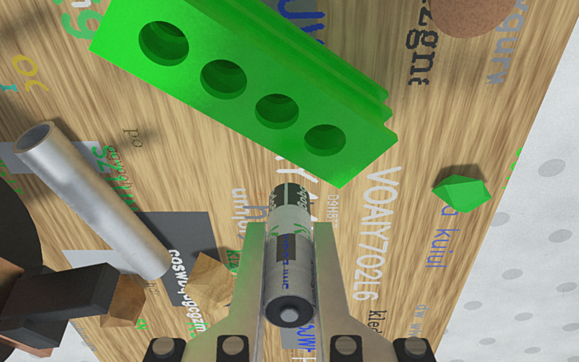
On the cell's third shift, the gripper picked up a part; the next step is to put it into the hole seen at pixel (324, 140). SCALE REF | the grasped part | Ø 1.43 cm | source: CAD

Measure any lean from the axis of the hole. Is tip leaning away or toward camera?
away

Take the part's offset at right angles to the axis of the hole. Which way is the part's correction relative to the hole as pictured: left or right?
Right

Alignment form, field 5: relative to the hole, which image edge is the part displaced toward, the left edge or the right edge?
Left edge

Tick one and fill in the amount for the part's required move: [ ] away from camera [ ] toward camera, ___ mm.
Toward camera, 15.1 mm

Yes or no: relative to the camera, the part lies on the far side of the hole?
Yes

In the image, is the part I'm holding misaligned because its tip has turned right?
No

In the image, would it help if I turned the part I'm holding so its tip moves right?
Yes
